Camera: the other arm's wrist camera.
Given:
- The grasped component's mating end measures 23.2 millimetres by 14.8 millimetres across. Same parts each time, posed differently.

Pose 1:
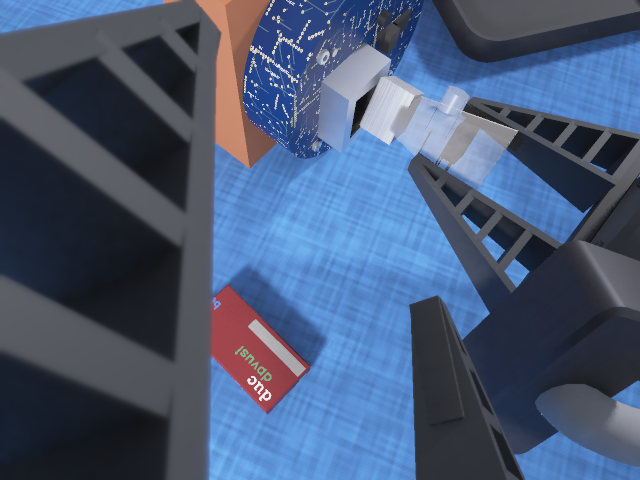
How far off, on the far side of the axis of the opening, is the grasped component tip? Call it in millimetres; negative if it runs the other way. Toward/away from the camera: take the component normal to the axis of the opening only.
0.8
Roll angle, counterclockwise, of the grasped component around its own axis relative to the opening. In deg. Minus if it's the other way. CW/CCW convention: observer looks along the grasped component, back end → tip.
-30
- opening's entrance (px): (364, 109)
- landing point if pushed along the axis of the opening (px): (374, 96)
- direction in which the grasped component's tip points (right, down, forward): [-0.80, -0.56, 0.21]

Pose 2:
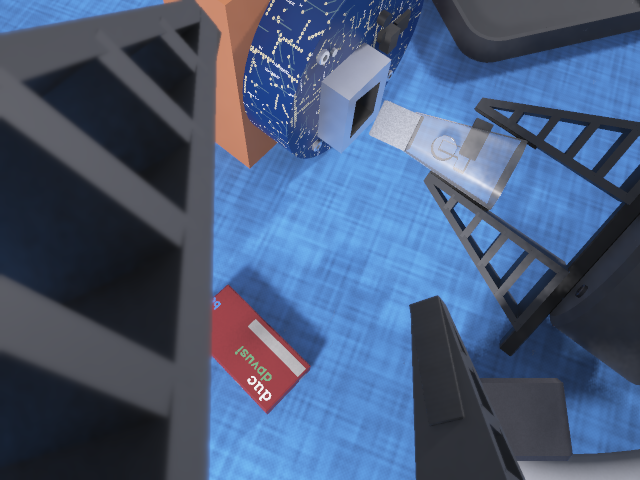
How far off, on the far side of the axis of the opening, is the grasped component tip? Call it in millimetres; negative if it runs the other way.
-2.2
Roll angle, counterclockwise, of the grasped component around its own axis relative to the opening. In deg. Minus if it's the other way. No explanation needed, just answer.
40
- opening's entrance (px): (364, 109)
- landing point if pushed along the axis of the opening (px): (364, 106)
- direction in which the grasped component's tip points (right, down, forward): [-0.88, -0.44, 0.15]

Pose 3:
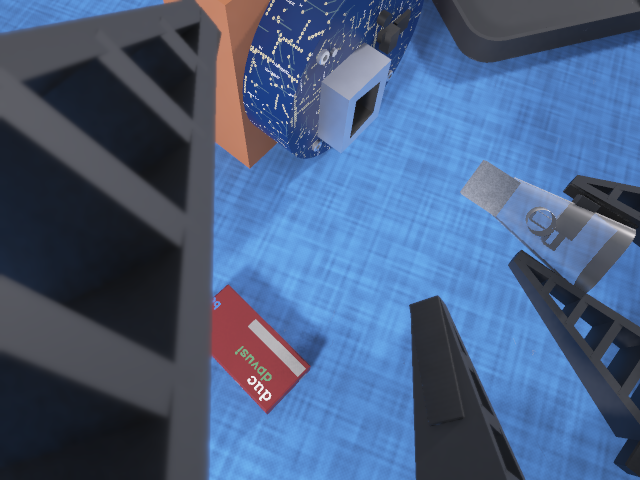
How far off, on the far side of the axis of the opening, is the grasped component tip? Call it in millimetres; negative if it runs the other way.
-4.9
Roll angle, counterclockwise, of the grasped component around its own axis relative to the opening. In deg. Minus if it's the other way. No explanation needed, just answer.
38
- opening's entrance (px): (364, 109)
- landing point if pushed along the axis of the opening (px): (365, 102)
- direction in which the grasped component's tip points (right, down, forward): [-0.78, -0.58, 0.22]

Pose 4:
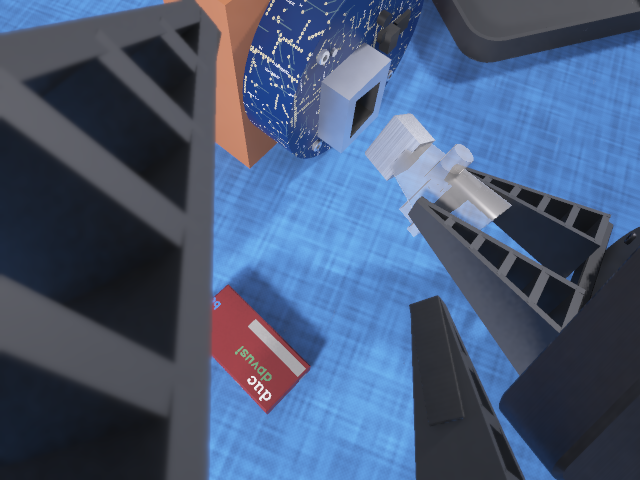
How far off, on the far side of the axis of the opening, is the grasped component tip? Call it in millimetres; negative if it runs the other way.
0.8
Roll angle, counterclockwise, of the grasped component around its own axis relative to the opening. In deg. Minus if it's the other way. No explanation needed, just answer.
-26
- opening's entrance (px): (364, 109)
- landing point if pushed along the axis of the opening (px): (362, 113)
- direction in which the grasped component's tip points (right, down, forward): [-0.60, -0.77, 0.19]

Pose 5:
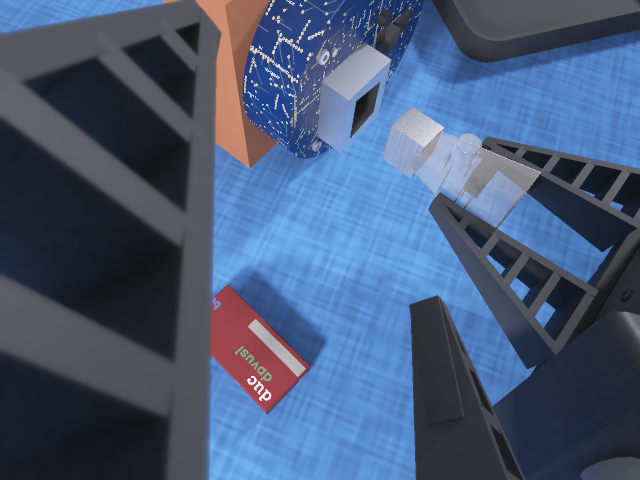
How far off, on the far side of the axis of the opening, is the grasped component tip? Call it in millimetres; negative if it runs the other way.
0.0
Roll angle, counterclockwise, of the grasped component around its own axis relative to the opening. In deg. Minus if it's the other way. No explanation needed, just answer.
0
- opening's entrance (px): (364, 109)
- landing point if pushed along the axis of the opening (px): (364, 109)
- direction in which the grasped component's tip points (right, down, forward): [-0.77, -0.60, 0.23]

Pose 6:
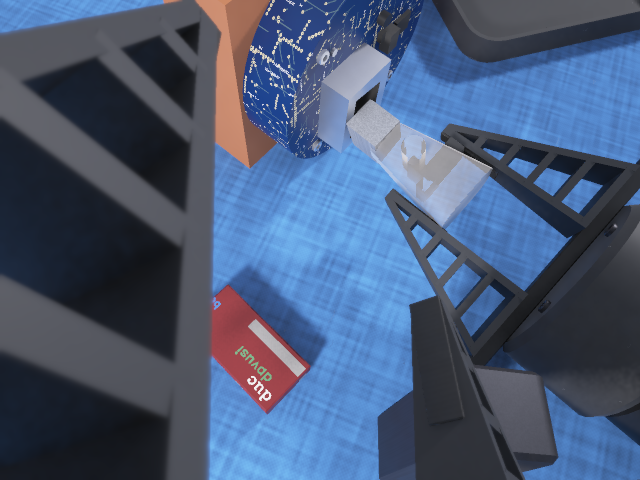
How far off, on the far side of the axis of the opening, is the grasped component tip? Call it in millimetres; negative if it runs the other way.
-0.5
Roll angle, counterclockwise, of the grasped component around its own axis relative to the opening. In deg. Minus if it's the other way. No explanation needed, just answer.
20
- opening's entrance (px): (364, 109)
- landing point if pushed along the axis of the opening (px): (357, 119)
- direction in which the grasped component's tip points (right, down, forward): [-0.73, -0.64, 0.24]
